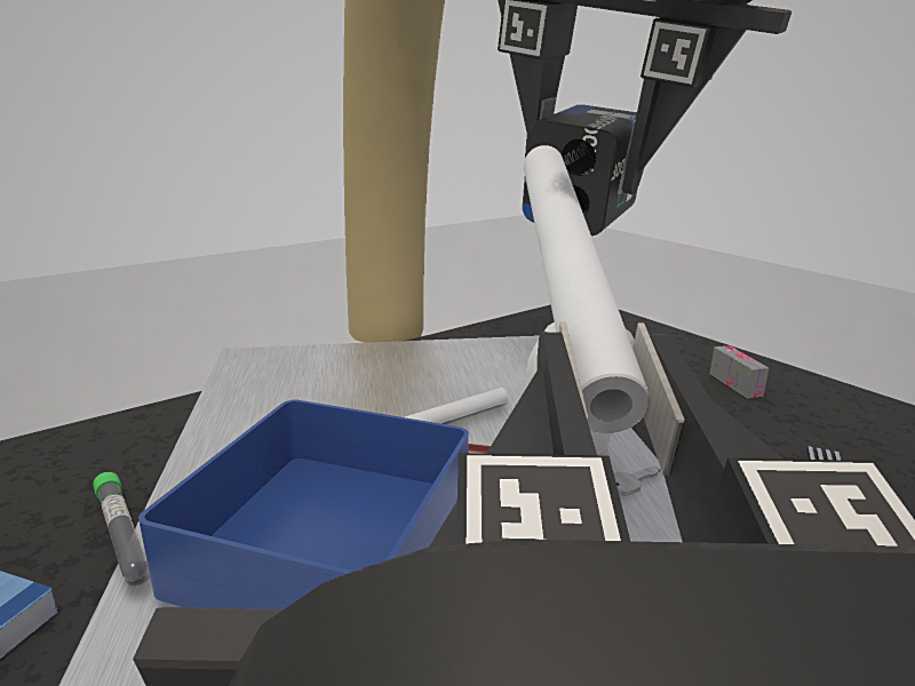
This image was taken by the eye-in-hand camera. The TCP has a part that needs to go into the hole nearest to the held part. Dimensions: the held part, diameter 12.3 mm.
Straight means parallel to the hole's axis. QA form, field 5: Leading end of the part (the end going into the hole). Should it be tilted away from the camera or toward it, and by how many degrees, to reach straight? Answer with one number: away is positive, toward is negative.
-24°

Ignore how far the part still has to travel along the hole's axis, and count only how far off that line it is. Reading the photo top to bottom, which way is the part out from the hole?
Toward the top

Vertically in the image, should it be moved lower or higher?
Lower

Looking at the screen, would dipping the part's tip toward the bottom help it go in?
Yes

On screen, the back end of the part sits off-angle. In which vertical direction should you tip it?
Up

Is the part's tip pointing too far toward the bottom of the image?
No
